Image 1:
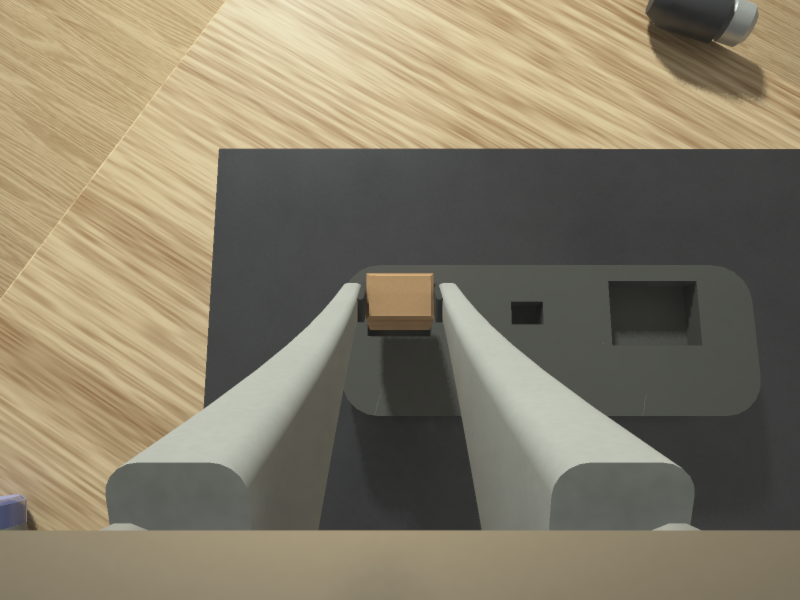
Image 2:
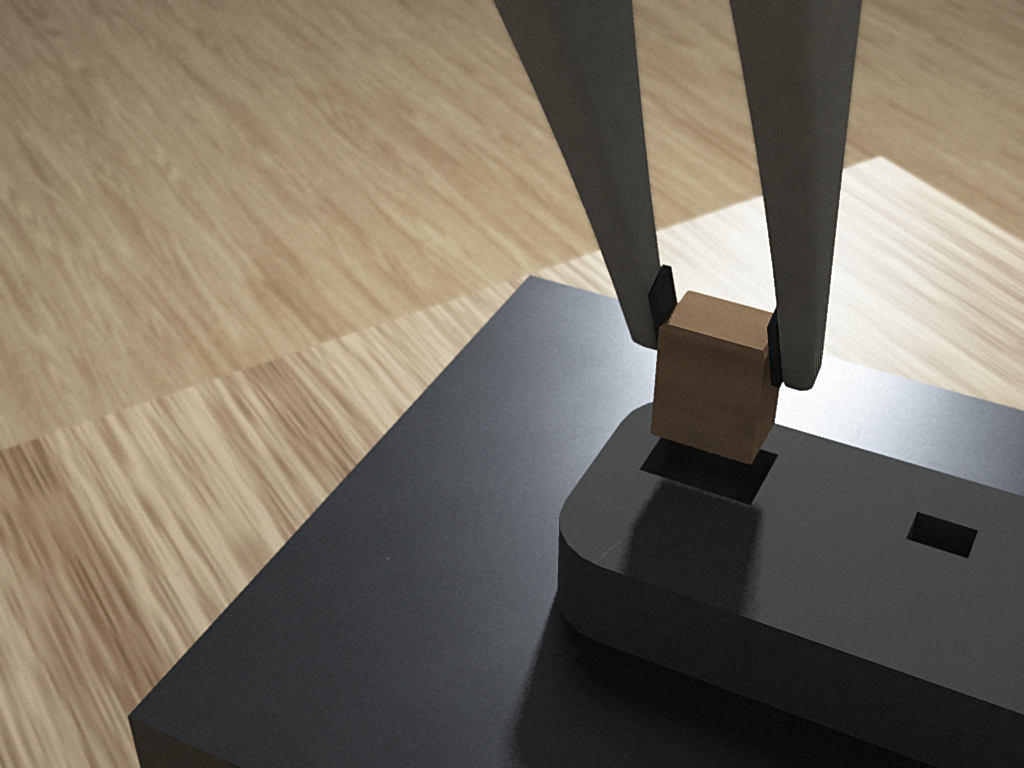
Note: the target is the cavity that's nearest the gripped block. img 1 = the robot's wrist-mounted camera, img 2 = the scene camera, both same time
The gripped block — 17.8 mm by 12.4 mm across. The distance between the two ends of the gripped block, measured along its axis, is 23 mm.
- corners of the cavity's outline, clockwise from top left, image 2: x=671, y=421, x=778, y=454, x=750, y=505, x=639, y=469
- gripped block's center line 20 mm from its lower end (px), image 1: x=400, y=297
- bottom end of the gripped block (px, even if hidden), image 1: x=399, y=309
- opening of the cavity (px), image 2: x=709, y=462
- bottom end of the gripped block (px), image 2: x=712, y=431
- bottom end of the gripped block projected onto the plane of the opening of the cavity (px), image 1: x=399, y=313
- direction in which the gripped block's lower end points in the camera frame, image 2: [0.00, 0.80, 0.61]
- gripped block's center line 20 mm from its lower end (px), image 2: x=723, y=335
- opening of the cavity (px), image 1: x=399, y=313
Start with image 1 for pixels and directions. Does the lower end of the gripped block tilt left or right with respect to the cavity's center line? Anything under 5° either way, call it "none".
none
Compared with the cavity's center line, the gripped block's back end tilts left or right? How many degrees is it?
right, 0.2°
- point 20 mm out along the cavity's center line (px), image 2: x=719, y=369
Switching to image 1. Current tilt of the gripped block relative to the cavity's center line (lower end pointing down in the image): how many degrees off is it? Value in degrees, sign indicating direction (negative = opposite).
0.2
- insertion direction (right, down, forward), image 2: [0.00, 0.80, 0.61]
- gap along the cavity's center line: 6.8 mm
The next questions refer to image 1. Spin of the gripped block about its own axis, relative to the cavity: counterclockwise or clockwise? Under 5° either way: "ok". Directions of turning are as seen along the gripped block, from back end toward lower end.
ok
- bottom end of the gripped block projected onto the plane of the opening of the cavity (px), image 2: x=709, y=462
